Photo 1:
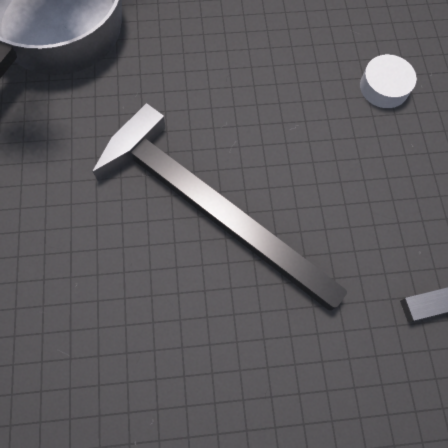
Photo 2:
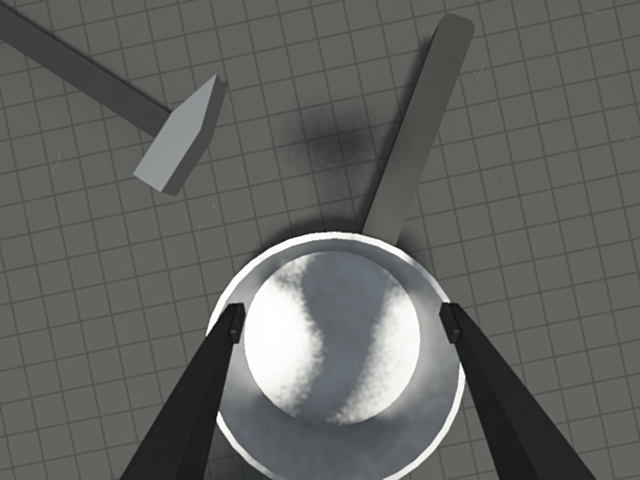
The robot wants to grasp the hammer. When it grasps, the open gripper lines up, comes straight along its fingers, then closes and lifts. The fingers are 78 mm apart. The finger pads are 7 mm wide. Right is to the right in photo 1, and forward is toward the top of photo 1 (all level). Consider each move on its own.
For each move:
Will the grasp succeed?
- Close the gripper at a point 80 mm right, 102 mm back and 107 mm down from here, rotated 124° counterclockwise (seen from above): Yes.
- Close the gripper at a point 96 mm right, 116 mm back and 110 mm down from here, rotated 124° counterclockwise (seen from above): Yes.
